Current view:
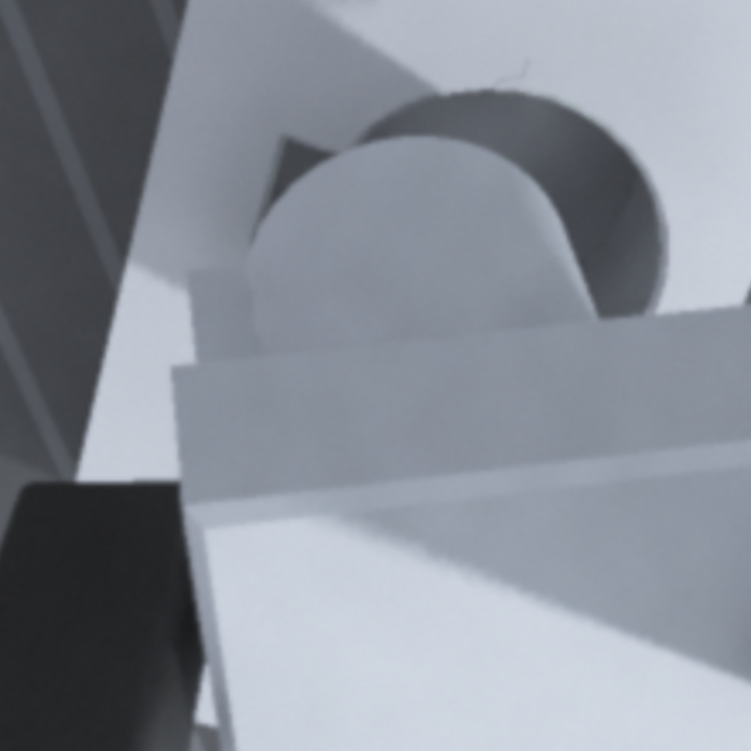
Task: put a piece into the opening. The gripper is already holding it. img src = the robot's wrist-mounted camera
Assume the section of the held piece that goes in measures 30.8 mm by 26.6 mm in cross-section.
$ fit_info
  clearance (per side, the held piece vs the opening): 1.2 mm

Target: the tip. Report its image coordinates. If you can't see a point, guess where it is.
(408, 285)

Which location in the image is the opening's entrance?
(488, 259)

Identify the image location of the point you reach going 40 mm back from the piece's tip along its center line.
(496, 622)

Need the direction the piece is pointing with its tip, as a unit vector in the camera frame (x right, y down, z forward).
[-0.17, -0.68, 0.71]

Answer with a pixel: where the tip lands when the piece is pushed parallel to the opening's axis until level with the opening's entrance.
(410, 254)

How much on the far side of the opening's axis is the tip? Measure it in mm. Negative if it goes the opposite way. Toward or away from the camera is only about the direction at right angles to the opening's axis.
-0.3

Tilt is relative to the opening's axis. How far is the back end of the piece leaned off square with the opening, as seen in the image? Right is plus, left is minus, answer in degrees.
10°

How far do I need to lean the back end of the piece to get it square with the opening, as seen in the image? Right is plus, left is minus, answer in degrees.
-10°

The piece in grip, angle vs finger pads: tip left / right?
Left

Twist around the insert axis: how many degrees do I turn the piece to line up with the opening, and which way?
19°, clockwise

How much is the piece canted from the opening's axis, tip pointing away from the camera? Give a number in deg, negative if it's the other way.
-5

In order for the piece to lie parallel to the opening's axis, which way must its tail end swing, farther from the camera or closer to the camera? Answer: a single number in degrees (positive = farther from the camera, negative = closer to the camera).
-5
